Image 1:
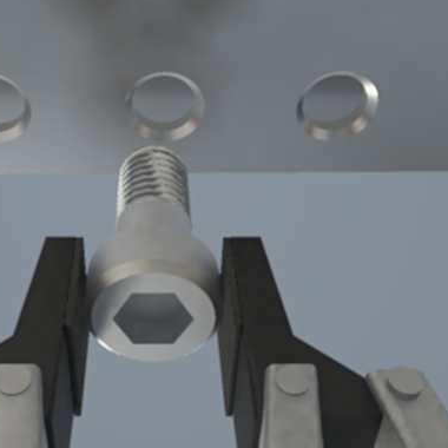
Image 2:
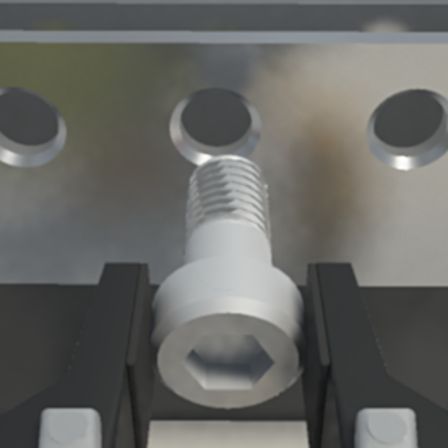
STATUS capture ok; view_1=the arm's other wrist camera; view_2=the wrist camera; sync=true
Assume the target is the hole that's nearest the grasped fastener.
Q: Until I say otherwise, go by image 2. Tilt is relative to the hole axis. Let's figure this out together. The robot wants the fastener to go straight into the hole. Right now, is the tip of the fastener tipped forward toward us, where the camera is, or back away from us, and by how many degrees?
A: Forward toward us, 3 degrees.

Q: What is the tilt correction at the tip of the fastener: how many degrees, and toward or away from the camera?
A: 3° away from the camera

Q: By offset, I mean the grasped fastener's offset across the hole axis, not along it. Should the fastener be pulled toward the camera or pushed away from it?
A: pushed

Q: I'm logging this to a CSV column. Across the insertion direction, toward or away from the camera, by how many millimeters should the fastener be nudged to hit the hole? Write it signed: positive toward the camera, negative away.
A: -1.7

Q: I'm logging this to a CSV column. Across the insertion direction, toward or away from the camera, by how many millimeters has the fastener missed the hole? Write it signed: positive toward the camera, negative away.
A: 1.7

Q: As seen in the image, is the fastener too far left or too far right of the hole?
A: Too far right

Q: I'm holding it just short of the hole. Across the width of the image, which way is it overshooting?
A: To the right.
